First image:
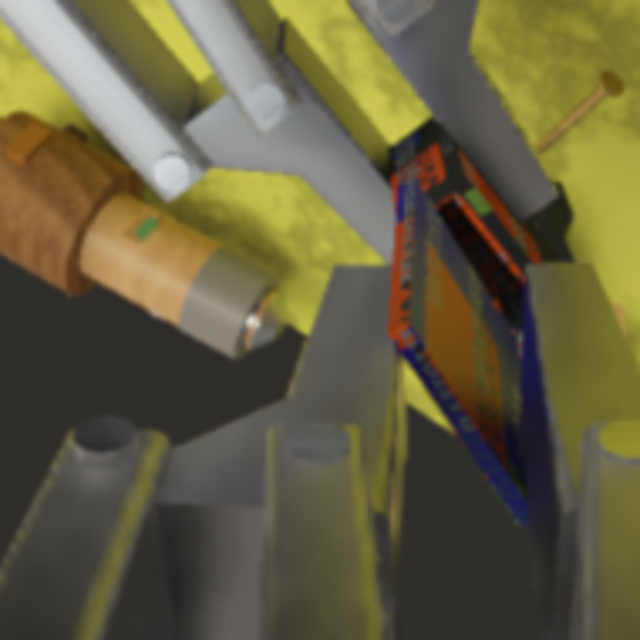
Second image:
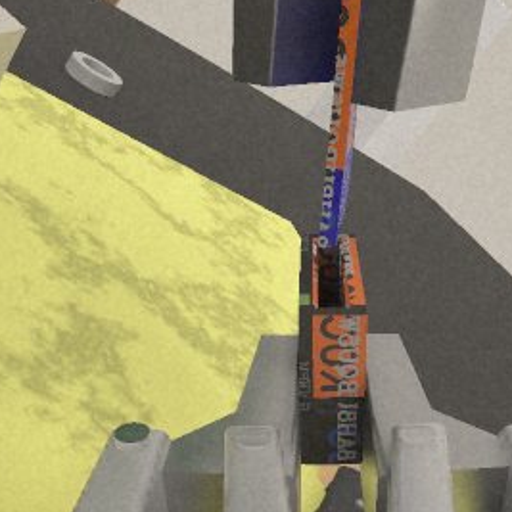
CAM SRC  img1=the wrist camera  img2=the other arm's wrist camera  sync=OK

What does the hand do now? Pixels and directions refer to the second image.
Tilt the grasped card's back end 6 deg left, pivoting on its leading end. Roll it 7 deg counterclockwise, as seen from its back end. Shift the grasped card 0.7 mm left and 10.1 mm away from the camera. Then push it straight in.
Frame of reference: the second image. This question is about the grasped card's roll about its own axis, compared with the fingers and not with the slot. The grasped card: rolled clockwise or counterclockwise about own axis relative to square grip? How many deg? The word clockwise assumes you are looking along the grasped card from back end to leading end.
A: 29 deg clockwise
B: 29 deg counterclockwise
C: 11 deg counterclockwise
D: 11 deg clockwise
B
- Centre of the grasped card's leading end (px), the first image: (460, 266)
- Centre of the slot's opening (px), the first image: (503, 286)
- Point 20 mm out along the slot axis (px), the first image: (525, 360)
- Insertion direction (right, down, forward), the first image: [-0.07, -0.23, 0.97]
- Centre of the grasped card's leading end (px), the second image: (334, 219)
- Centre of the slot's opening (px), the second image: (329, 269)
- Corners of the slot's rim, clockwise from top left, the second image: (316, 239), (339, 239), (346, 306), (317, 306)
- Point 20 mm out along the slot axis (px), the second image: (329, 146)
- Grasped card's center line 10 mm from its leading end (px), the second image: (342, 149)
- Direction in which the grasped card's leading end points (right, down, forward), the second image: [-0.09, 0.95, 0.30]
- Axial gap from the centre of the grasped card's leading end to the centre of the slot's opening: 12.1 mm
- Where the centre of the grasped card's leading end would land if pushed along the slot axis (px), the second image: (334, 297)
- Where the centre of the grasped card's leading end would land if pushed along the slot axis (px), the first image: (451, 227)
